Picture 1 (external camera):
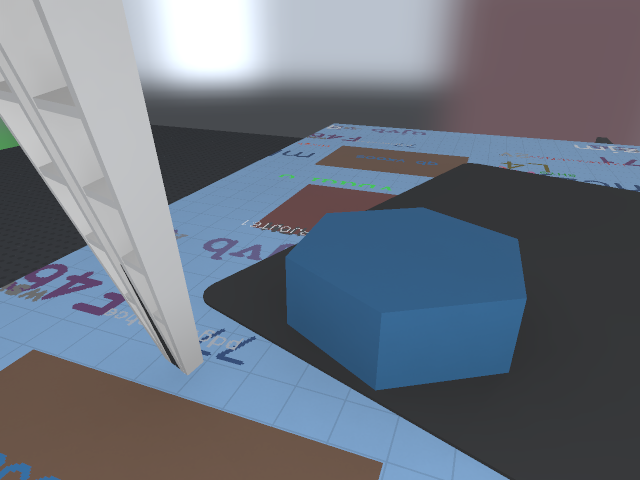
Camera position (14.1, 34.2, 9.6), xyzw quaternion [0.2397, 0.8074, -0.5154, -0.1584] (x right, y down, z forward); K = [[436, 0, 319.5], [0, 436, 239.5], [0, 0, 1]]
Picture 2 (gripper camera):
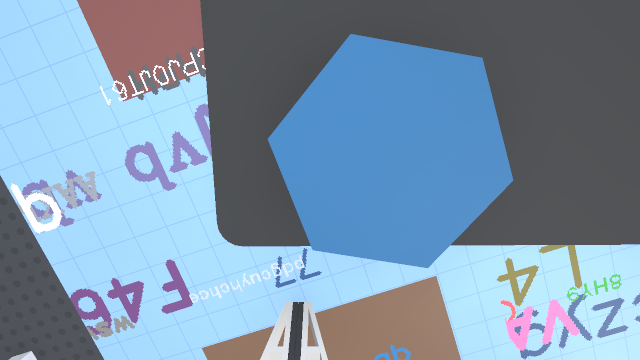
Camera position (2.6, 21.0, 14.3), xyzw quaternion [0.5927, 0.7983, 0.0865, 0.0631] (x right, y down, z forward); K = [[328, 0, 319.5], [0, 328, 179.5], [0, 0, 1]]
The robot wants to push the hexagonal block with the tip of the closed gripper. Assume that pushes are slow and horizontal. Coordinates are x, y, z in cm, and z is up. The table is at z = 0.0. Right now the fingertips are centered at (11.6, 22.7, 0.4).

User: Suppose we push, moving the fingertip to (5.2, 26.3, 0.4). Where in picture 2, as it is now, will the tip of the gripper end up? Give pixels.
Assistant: (417, 203)

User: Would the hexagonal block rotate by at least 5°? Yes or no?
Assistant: Yes
